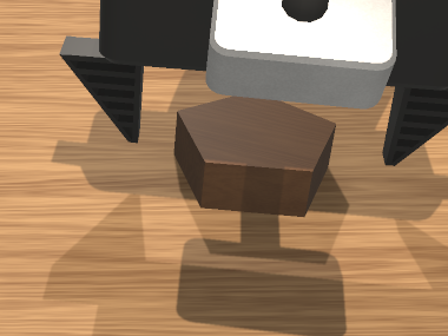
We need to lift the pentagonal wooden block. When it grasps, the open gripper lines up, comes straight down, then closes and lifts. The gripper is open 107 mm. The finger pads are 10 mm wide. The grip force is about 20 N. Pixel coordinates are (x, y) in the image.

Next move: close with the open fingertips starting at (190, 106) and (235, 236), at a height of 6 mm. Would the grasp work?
Yes.
